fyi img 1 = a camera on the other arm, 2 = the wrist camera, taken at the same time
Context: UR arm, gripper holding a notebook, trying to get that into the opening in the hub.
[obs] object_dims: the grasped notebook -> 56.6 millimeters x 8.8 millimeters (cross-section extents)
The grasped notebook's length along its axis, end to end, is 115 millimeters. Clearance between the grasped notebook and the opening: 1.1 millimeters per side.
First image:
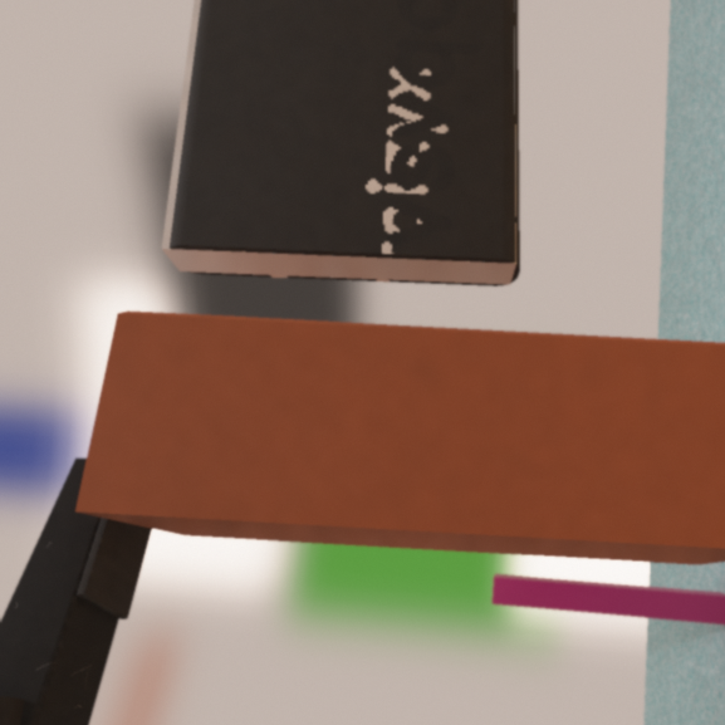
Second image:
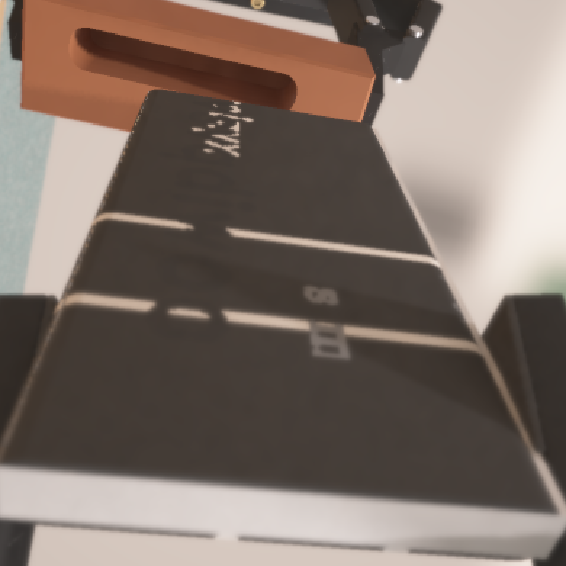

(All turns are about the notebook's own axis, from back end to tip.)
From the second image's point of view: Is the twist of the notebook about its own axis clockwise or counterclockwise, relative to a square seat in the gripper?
Clockwise
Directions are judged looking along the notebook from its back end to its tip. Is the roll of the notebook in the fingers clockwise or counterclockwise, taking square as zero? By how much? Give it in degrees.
Clockwise, 10 degrees
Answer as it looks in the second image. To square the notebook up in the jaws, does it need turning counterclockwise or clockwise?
Counterclockwise
